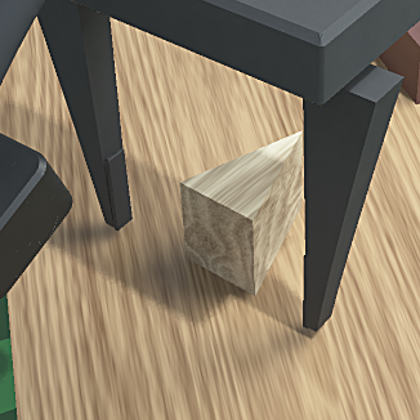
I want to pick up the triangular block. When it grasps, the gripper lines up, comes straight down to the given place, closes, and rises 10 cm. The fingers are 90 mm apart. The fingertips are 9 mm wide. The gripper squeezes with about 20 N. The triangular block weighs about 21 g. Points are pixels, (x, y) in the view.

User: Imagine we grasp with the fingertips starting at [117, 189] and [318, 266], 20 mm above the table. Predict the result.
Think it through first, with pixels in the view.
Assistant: Way in: clear.
The fingers overlap it by 19 mm from their tips.
Width at the pads: 33 mm
Once gripped, the pads press on it head-on.
Weight: about 21 g
Center of mass: [247, 215], 14 mm horizontally from the middle of where it's gripped
The pads can hold that.
Answer: It's held firmly, and lifts cleanly.
